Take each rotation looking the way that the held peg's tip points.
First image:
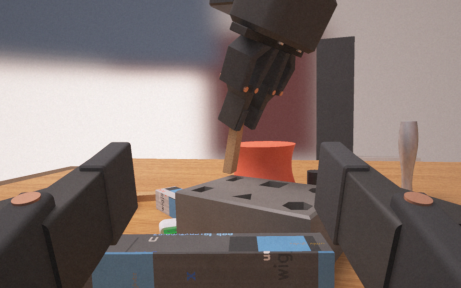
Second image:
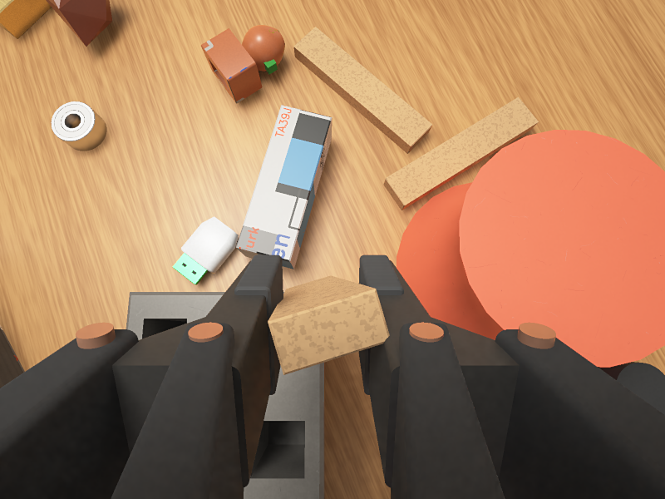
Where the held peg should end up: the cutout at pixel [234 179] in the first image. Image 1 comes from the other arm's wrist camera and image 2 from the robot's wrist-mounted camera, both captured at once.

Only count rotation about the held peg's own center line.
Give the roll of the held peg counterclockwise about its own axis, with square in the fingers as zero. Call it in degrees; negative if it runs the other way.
+16.5
